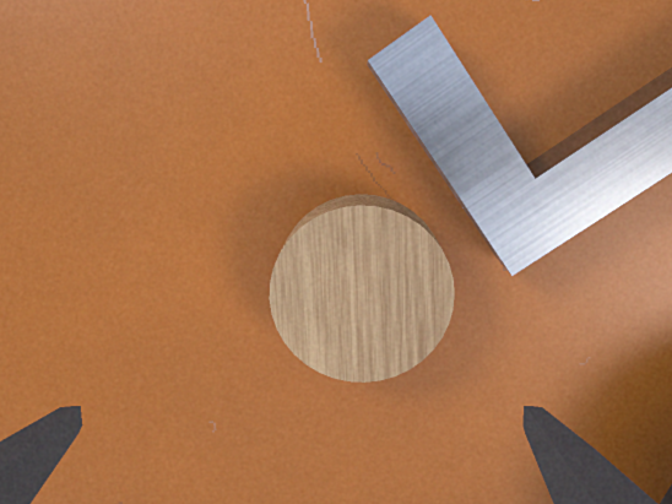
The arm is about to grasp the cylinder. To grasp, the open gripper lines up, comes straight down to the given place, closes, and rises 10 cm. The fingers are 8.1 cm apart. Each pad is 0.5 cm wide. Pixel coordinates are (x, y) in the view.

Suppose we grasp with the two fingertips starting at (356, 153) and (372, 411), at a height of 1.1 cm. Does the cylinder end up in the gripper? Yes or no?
Yes
